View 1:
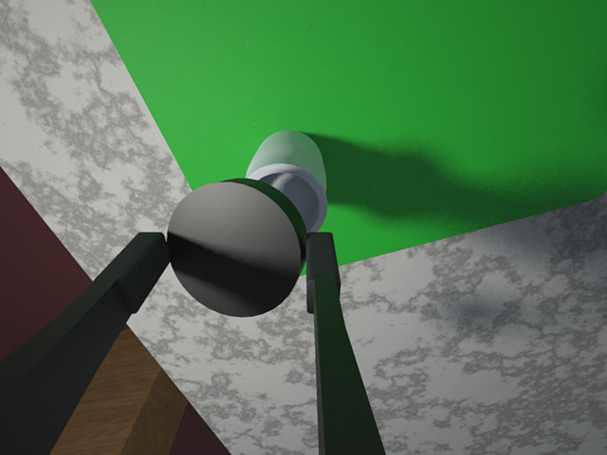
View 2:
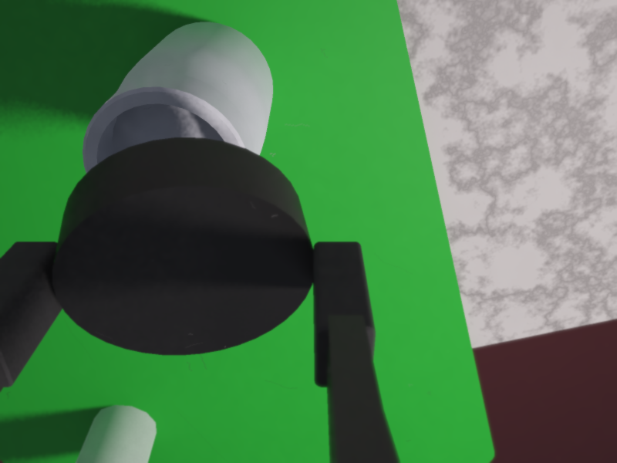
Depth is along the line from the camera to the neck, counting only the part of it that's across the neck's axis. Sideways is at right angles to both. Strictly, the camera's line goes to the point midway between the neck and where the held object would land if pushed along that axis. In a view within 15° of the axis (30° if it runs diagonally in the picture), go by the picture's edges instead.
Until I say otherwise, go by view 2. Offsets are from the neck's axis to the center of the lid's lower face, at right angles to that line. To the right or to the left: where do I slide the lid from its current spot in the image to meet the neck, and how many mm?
To the left, 12.8 mm
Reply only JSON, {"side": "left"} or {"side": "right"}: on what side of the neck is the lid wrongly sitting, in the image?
{"side": "right"}
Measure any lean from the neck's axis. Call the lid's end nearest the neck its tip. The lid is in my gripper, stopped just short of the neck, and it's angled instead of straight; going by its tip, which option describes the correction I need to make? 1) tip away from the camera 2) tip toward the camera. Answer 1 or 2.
1
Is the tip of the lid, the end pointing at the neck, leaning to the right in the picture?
No
